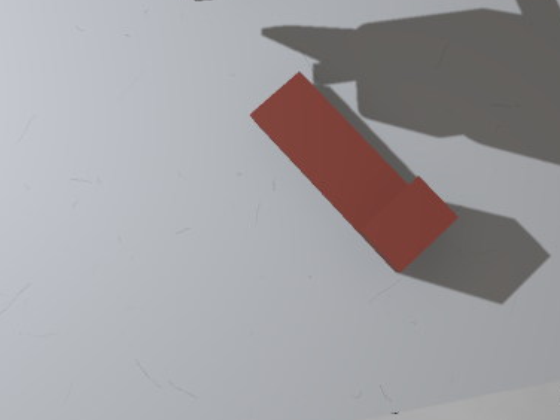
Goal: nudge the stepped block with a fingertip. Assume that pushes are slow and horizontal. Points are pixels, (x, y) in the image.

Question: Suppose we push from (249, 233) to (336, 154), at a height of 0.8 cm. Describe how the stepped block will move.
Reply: It slides, and turns clockwise by about 25° (seen from above).
